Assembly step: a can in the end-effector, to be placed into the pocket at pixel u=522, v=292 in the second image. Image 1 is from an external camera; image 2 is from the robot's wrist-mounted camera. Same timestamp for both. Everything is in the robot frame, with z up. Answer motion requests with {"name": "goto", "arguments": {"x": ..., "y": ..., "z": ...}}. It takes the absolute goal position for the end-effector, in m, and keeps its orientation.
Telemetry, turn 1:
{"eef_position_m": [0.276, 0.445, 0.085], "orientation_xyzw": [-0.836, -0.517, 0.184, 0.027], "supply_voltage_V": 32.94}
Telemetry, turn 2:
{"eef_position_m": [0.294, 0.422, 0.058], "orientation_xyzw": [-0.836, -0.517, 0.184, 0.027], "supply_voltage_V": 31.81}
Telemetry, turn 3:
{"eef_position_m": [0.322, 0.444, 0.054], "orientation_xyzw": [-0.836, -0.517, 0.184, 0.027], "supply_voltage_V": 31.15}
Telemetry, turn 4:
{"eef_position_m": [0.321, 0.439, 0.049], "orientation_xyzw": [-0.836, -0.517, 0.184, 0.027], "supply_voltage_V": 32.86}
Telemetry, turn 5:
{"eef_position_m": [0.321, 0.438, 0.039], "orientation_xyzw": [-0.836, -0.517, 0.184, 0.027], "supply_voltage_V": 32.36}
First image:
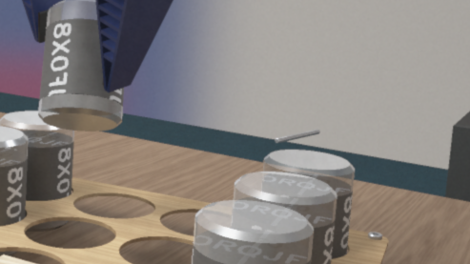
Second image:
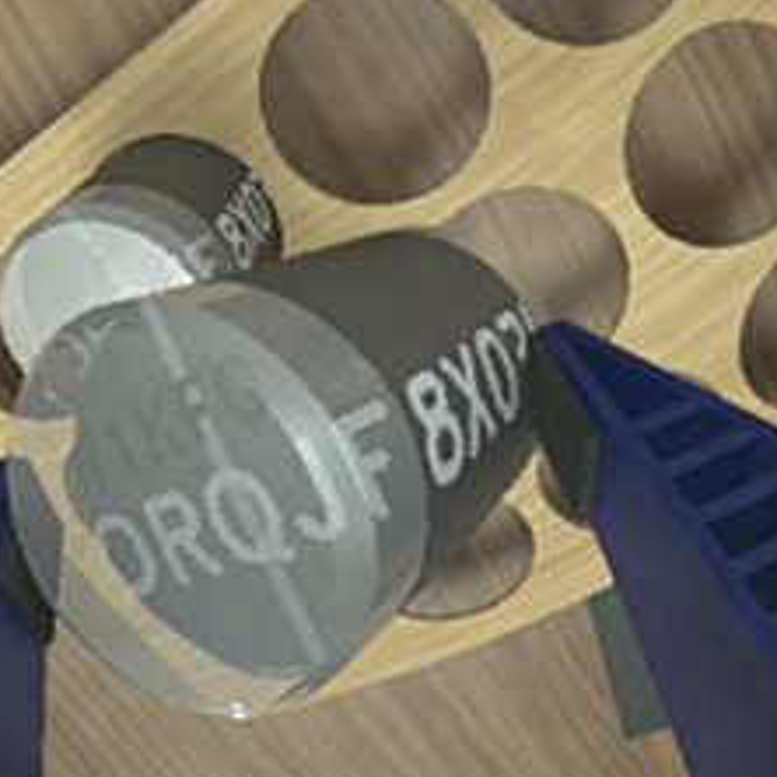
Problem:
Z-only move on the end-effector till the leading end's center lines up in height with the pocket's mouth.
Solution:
{"name": "goto", "arguments": {"x": 0.321, "y": 0.438, "z": -0.002}}
